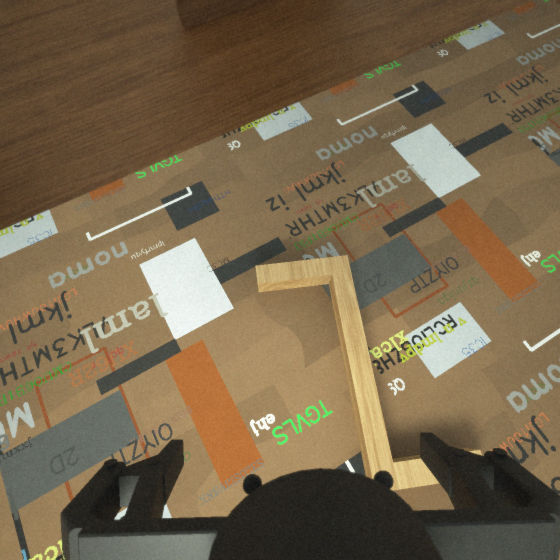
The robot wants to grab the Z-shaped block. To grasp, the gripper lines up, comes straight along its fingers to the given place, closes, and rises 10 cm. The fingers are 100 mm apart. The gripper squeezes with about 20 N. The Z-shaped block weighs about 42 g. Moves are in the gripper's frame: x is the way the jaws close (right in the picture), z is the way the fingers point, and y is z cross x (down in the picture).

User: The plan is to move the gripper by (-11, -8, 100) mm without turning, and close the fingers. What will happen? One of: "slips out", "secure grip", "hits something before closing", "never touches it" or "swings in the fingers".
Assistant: hits something before closing
